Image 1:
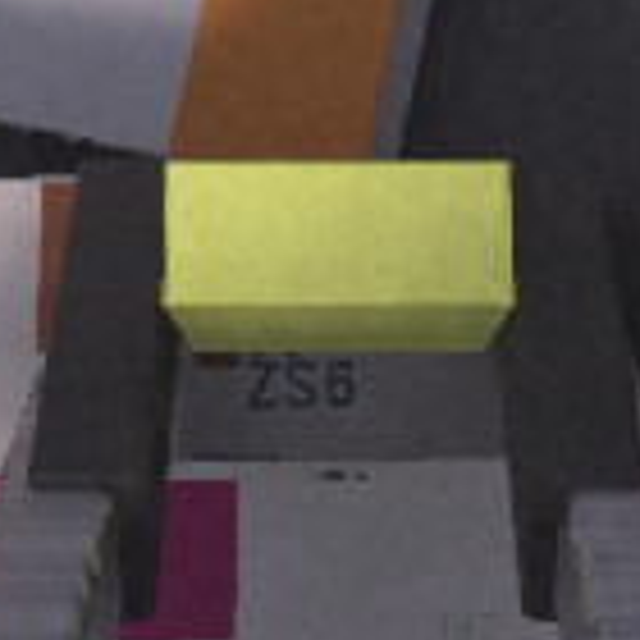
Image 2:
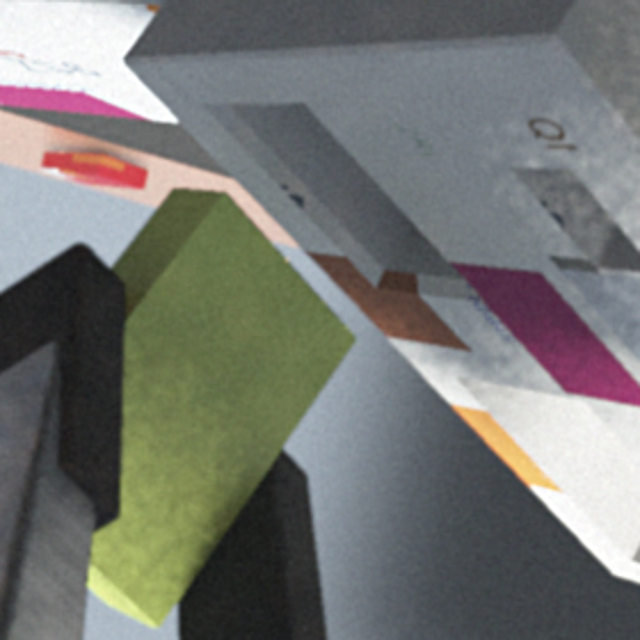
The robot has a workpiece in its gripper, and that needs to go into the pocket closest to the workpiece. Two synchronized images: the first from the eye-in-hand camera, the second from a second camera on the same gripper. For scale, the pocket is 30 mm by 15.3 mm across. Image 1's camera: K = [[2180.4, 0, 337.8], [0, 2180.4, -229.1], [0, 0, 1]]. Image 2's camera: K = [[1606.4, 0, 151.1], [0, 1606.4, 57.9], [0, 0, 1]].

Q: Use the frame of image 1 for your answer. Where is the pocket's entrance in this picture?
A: (340, 372)
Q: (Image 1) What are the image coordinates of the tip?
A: (338, 293)
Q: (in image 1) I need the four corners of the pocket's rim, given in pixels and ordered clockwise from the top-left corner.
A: (177, 287), (503, 284), (508, 459), (174, 461)
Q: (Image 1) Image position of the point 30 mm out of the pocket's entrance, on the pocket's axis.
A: (325, 344)
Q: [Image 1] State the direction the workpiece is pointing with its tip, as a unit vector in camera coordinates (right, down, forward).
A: [0.00, 0.34, 0.94]
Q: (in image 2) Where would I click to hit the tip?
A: (267, 261)
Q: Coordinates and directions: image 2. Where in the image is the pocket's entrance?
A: (342, 202)
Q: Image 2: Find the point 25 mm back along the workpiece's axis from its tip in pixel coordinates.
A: (135, 441)
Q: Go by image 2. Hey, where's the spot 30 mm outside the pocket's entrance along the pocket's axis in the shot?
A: (195, 427)
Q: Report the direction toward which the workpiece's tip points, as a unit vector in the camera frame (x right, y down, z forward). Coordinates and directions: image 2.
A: [0.59, -0.72, 0.38]
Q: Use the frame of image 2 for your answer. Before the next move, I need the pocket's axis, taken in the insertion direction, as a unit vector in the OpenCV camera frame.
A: [0.55, -0.74, 0.38]
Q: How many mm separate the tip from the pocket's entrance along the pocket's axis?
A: 9 mm
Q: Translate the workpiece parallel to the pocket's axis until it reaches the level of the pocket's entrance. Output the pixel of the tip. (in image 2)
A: (308, 199)
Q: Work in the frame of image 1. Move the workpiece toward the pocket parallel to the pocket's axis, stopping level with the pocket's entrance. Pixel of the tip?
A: (342, 304)
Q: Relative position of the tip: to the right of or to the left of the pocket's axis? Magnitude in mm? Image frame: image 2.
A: Left, 3 mm
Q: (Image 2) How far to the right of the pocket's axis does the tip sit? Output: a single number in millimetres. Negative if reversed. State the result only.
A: -3
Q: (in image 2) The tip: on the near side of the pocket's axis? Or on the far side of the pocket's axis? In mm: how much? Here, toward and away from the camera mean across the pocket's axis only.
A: Far side, 5 mm
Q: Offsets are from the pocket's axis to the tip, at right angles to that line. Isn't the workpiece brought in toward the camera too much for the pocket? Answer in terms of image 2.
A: No
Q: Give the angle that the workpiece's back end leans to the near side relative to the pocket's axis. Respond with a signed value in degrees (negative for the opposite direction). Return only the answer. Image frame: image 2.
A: 1
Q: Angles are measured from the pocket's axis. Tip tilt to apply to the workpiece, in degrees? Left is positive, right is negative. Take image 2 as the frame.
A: +2°
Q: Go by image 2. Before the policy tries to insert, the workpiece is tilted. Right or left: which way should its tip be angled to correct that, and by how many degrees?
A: Left, 2 degrees
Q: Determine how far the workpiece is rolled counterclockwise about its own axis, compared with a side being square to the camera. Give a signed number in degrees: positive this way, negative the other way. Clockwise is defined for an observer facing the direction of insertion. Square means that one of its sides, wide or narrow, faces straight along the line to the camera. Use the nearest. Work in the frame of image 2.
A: -32
